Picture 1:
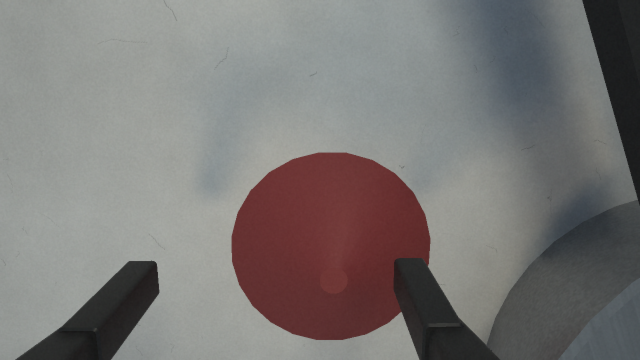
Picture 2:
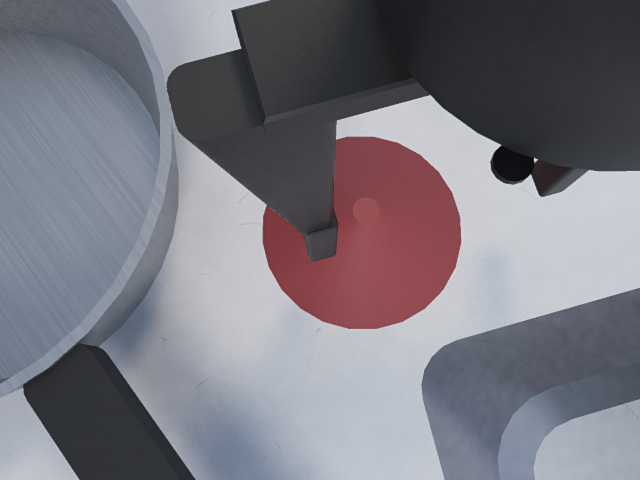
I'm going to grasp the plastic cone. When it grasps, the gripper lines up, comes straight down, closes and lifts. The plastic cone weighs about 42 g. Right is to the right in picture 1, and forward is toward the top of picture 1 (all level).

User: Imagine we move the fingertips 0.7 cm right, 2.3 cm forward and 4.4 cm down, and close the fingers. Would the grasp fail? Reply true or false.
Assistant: true

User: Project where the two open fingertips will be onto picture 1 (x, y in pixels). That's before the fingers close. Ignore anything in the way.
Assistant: [213, 164] and [394, 162]

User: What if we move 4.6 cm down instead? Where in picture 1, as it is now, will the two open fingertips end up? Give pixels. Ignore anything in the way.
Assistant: [199, 225] and [373, 224]

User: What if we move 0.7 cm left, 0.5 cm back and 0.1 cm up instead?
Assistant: [134, 294] and [368, 291]

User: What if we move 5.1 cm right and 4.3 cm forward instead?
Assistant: [349, 118] and [600, 116]

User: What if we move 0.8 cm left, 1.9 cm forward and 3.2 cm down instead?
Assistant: [162, 184] and [355, 182]

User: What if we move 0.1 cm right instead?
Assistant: [162, 277] and [396, 275]
